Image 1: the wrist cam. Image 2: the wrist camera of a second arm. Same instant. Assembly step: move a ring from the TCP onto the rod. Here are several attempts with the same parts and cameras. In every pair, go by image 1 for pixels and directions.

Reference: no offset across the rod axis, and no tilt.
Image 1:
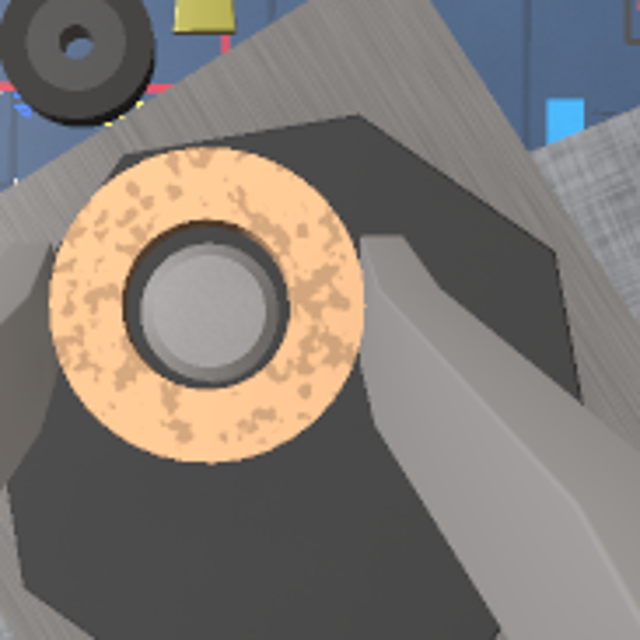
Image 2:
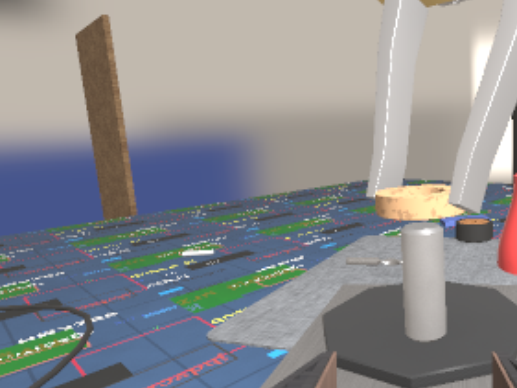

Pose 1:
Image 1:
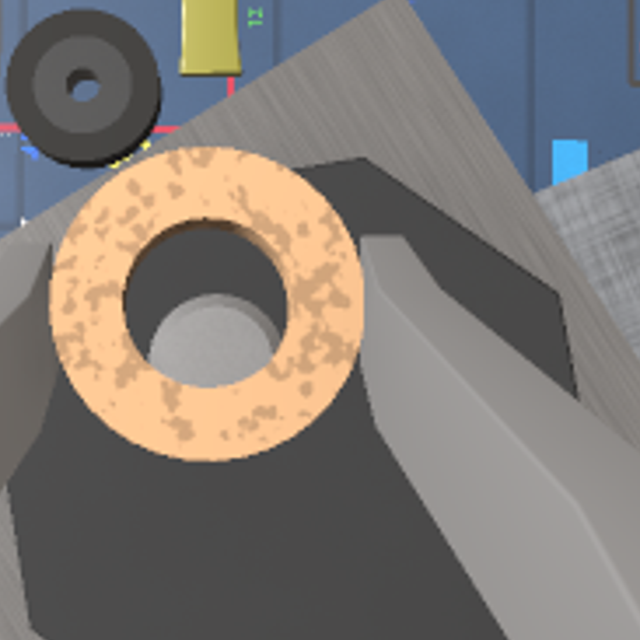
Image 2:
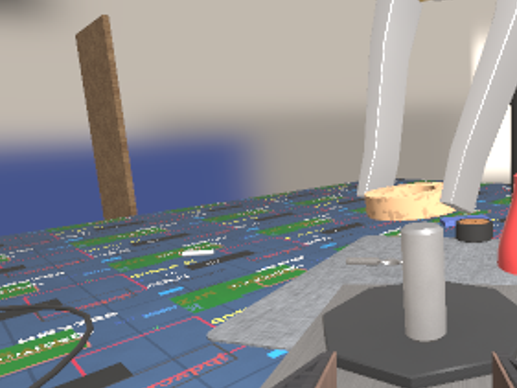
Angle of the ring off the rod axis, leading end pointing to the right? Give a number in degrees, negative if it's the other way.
-2
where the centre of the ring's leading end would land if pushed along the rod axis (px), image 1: [208, 313]

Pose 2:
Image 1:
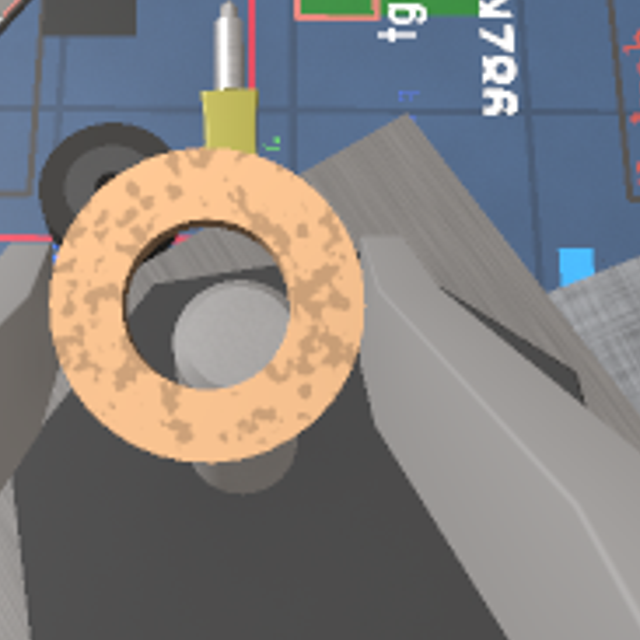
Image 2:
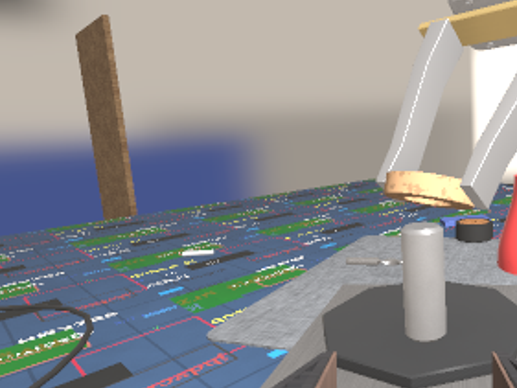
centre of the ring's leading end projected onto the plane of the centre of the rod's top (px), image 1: [210, 338]

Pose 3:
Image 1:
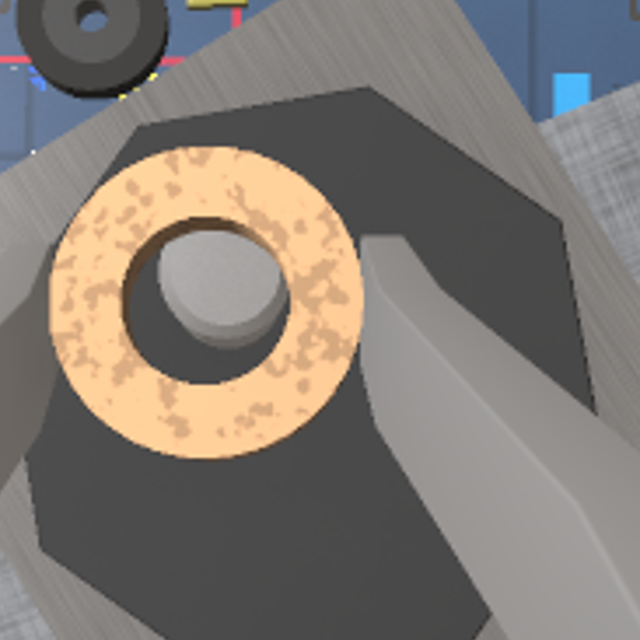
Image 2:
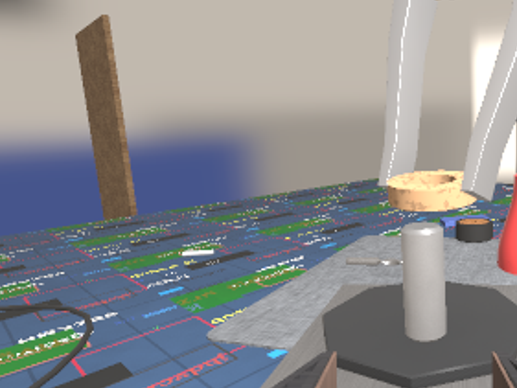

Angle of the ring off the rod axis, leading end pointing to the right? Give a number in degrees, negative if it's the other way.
+3
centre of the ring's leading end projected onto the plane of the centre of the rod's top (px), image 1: [211, 314]

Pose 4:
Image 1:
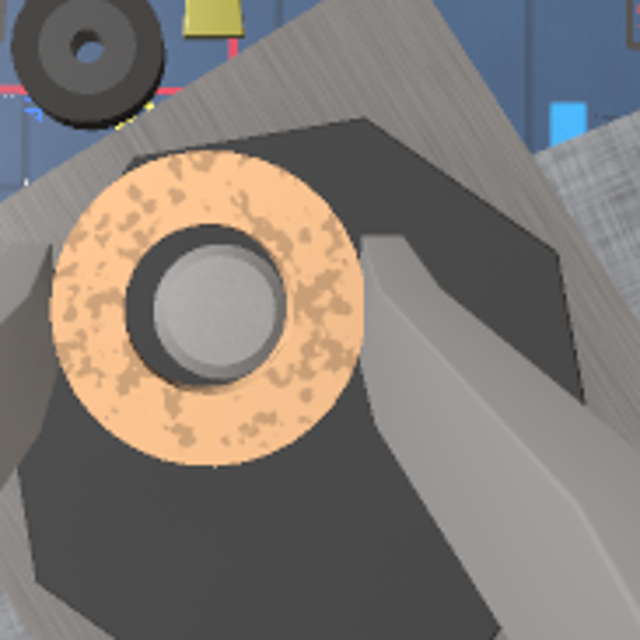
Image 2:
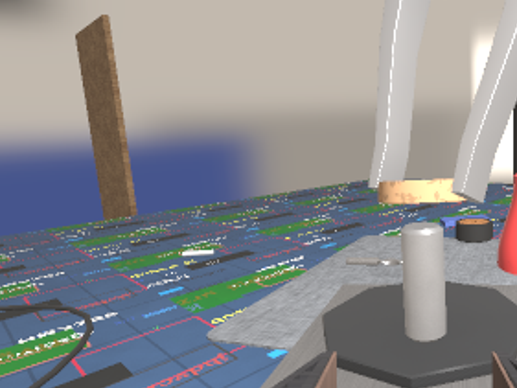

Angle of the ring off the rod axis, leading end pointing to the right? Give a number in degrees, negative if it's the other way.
-4
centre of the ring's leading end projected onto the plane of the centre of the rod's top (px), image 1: [207, 310]

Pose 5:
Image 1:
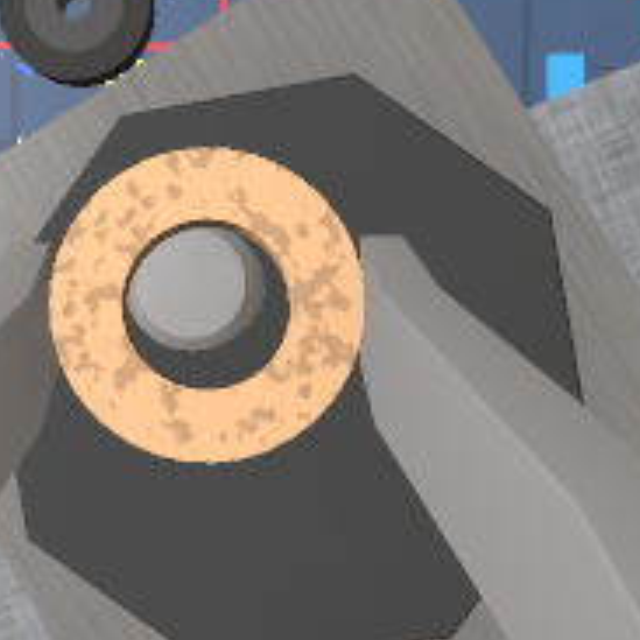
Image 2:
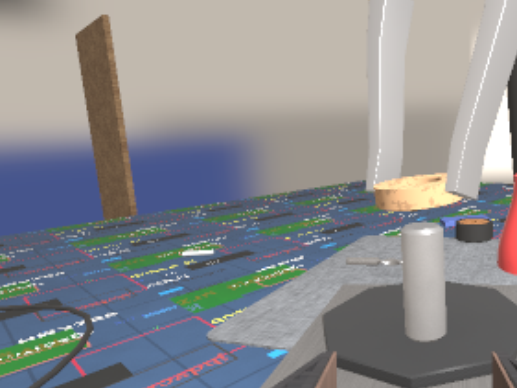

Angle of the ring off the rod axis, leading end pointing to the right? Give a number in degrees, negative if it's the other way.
-2
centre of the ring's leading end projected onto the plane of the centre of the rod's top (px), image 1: [212, 308]
